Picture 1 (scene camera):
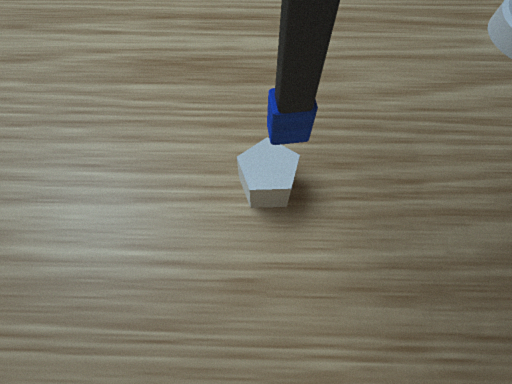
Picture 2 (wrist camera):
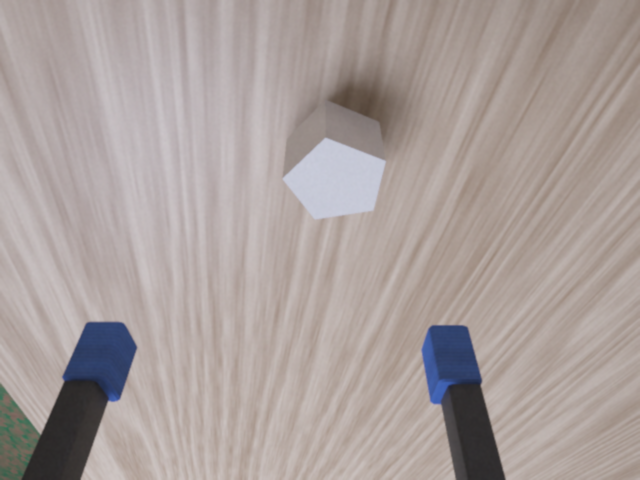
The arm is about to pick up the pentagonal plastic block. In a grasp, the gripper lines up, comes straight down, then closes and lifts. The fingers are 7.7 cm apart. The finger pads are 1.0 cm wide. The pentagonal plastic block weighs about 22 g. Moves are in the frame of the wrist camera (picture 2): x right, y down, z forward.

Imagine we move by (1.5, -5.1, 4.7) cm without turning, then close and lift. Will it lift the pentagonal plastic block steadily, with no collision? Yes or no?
Yes

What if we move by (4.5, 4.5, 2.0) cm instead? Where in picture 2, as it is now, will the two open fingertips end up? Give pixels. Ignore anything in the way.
(304, 466) and (553, 468)
